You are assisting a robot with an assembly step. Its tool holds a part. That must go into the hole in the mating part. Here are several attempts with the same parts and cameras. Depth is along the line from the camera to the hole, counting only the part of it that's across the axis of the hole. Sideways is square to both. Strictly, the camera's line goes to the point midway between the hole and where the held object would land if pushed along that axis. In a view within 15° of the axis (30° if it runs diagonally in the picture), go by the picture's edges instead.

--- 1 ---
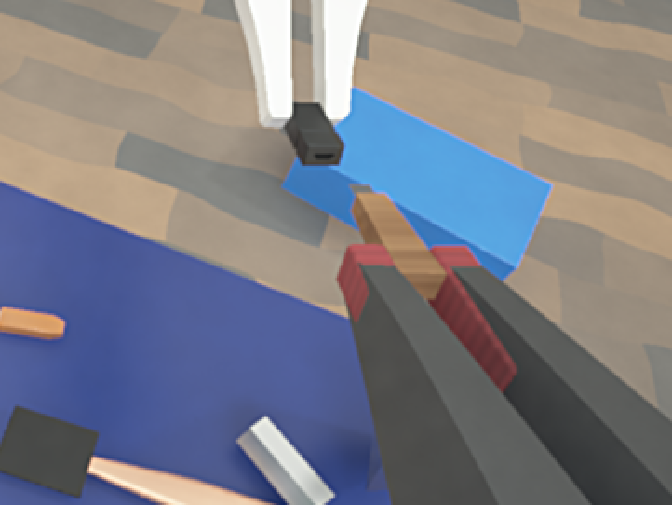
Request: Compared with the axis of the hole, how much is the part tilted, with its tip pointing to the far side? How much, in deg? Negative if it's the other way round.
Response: 0

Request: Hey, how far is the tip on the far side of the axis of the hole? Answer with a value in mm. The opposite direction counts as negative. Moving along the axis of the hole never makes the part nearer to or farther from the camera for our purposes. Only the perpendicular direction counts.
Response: -3.9

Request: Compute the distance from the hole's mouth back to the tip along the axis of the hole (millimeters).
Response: 20.8

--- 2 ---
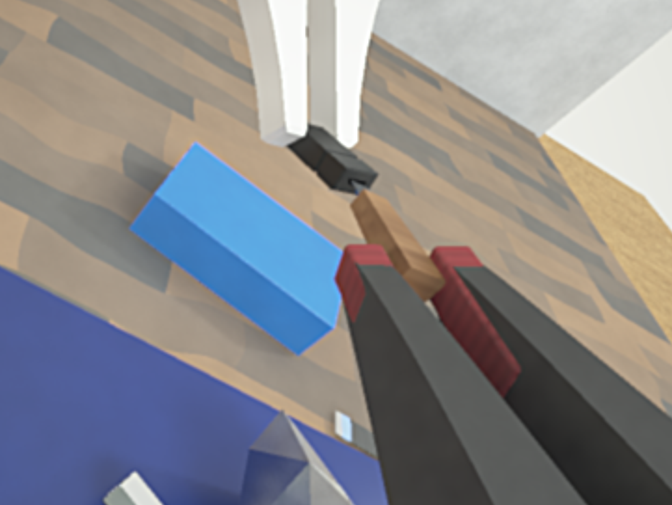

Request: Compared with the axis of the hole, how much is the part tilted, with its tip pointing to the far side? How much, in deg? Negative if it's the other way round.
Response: 9

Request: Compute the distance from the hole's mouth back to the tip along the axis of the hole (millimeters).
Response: 1.0

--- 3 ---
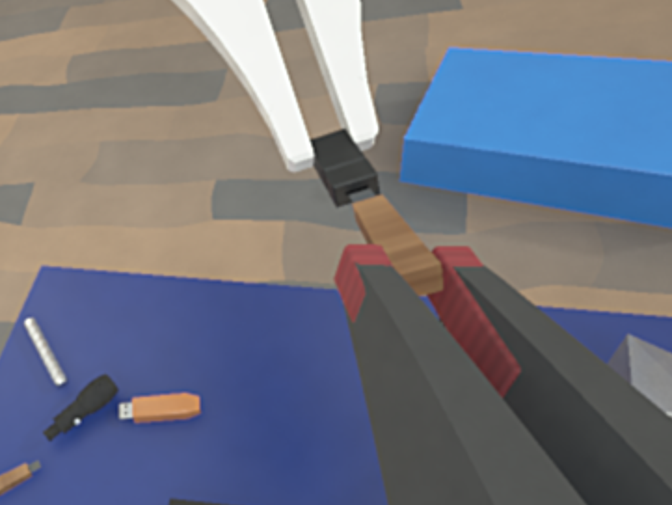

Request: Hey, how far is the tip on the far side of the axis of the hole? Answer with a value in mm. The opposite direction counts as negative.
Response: 0.0

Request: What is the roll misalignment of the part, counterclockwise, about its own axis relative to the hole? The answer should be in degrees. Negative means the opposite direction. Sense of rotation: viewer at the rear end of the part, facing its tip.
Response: 0

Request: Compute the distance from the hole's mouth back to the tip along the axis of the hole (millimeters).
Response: 1.2

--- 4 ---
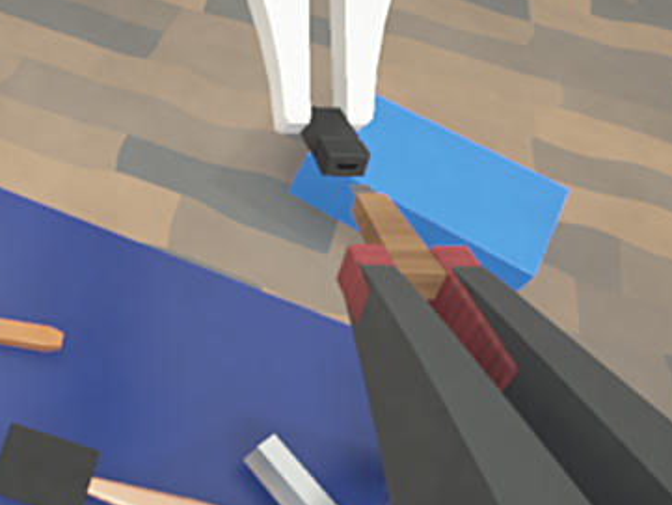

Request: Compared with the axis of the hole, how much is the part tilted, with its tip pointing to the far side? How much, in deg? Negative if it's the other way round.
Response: 0

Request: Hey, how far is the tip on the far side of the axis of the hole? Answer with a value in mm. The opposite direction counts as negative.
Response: 0.0

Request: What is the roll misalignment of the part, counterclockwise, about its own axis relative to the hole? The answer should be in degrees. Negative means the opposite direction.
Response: 0

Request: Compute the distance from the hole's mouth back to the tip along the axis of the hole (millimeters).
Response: 7.7

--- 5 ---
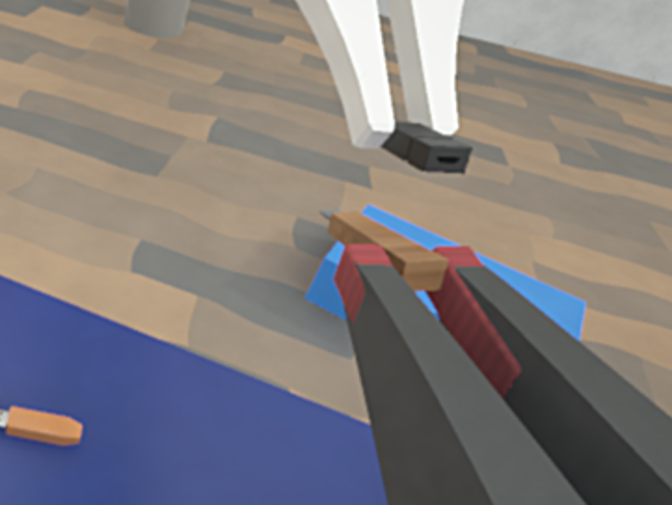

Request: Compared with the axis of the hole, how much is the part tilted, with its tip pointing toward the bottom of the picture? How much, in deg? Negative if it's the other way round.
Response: 0

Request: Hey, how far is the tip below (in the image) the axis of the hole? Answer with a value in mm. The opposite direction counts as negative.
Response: 10.6

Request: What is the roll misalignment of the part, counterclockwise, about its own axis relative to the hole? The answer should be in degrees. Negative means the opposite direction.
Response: 2

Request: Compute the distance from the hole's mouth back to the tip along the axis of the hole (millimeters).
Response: 0.5

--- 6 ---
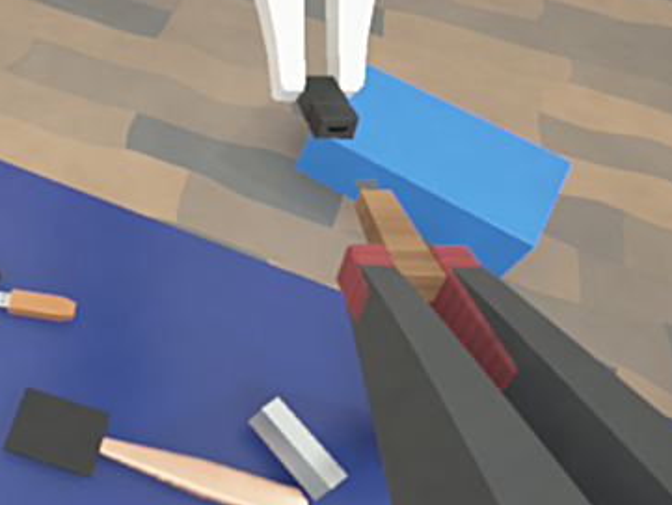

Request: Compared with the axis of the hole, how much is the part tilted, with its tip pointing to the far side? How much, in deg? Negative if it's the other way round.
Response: -1

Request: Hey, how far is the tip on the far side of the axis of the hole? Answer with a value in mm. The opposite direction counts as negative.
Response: -1.1

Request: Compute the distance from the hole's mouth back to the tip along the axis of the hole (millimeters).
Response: 22.4

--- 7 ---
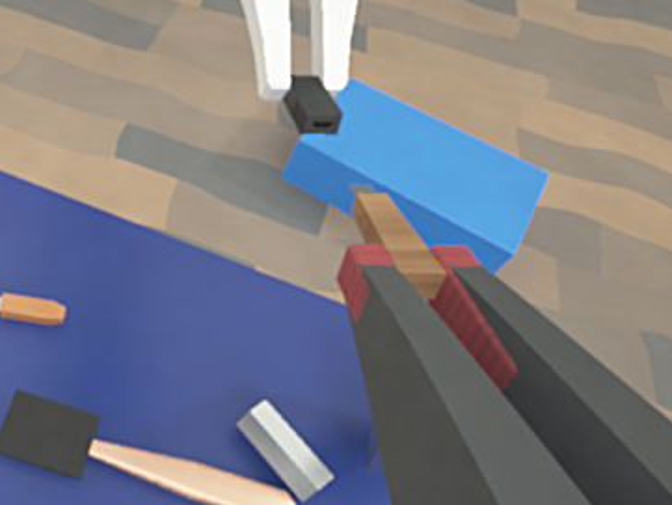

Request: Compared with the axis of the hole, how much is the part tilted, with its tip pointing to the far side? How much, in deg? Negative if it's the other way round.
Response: 0

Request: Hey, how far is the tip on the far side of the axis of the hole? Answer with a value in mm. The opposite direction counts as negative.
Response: -0.1

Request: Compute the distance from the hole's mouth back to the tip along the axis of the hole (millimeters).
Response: 27.4

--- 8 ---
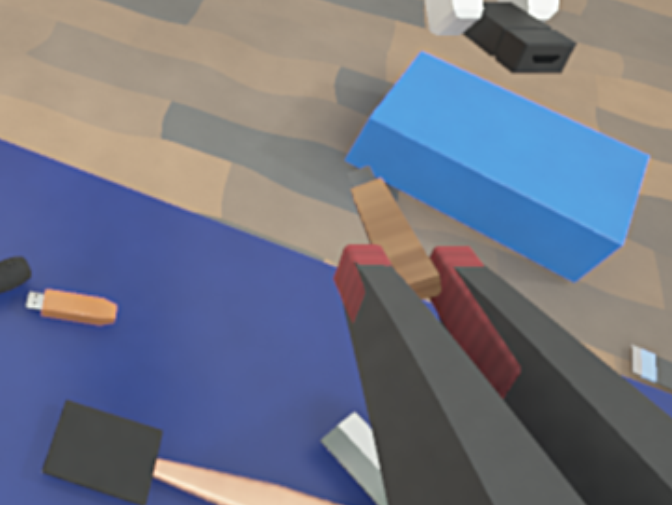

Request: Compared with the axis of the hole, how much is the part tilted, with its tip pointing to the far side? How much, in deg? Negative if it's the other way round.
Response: -8

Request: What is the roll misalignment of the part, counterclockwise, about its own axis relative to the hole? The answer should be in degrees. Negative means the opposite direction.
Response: 28

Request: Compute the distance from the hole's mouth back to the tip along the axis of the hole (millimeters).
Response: 0.3
